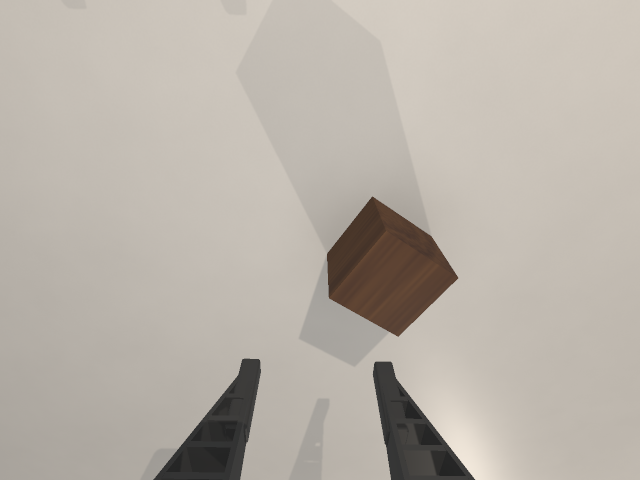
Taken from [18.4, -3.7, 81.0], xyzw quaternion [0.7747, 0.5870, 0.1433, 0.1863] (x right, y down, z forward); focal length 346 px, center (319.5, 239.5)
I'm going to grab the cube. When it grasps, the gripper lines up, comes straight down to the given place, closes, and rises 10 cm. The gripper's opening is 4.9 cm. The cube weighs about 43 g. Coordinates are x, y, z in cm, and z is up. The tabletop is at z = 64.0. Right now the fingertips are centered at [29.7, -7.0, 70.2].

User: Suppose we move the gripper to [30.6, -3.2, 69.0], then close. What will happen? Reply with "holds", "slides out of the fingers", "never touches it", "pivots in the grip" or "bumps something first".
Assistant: never touches it
